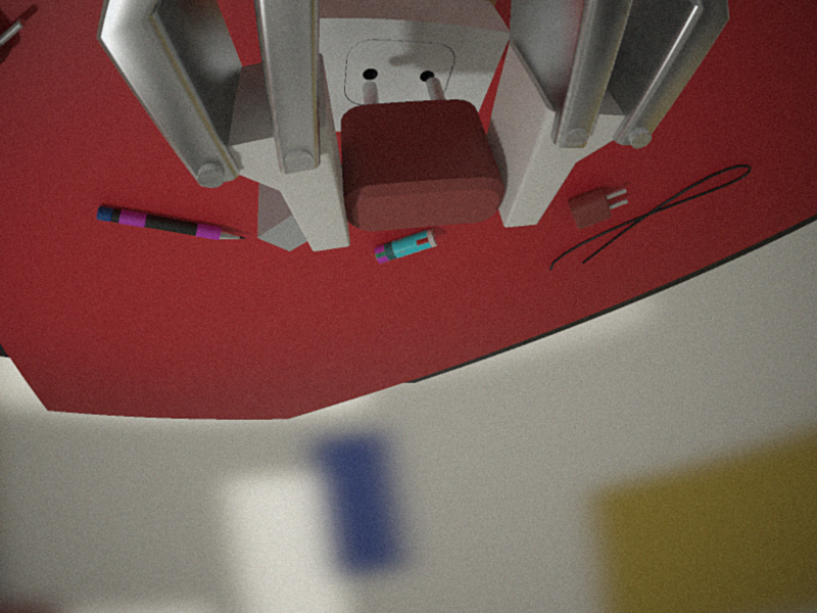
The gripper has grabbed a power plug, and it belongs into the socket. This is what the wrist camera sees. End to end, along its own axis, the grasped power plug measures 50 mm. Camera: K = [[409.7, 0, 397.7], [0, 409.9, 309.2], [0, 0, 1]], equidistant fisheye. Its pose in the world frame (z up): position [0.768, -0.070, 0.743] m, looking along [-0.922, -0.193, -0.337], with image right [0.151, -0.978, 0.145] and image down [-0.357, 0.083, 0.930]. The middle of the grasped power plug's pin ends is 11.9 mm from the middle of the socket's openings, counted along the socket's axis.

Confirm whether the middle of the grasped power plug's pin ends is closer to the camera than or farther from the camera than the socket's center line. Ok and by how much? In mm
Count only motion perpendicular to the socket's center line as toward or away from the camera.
Closer, 6 mm
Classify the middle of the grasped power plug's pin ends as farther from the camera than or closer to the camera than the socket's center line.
Closer
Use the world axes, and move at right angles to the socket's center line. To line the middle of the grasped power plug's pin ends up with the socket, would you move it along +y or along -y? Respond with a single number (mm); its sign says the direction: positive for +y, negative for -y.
-2
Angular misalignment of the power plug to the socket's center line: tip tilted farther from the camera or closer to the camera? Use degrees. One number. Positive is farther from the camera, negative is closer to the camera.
4
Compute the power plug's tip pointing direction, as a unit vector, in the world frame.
[-0.05, -0.04, -1.00]
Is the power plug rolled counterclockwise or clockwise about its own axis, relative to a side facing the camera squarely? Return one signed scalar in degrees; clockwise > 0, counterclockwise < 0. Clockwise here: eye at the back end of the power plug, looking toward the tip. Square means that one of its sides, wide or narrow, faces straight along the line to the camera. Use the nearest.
9
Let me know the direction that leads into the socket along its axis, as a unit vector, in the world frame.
[0.00, 0.00, -1.00]
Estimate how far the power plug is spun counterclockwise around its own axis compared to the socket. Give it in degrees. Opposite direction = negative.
9
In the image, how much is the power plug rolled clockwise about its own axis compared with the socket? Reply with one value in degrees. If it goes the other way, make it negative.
-9
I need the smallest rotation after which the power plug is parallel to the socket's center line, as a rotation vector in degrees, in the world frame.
[3, -3, 0]
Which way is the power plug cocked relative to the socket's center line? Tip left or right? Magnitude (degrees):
Right, 1°
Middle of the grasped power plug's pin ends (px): [401, 83]
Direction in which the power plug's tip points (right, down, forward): [-0.11, -0.91, 0.39]
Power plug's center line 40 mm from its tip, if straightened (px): [426, 185]
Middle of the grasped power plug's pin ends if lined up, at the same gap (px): [404, 97]
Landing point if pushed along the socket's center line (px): [395, 61]
